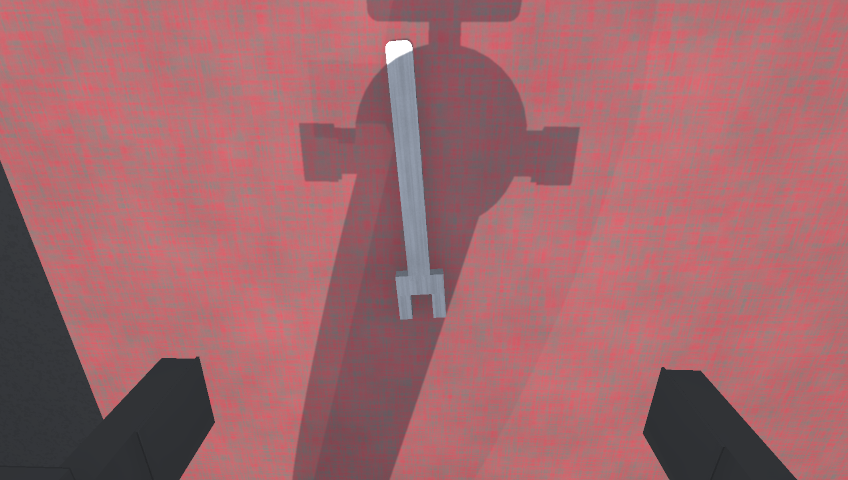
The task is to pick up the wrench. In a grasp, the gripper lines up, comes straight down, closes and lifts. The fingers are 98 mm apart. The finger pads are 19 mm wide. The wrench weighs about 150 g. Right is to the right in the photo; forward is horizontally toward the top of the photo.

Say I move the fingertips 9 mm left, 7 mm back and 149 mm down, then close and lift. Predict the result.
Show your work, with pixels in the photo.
Open fingertips: (327, 209) and (501, 212)
Their height above the table: 12 mm
Way in: clear.
Between the pads: nothing. They close 4 mm short of it.
Answer: The fingers miss it, and close on air.

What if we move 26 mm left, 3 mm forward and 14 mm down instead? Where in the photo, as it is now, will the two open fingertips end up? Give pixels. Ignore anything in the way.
(132, 339) and (522, 348)

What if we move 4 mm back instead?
(211, 404) and (647, 414)
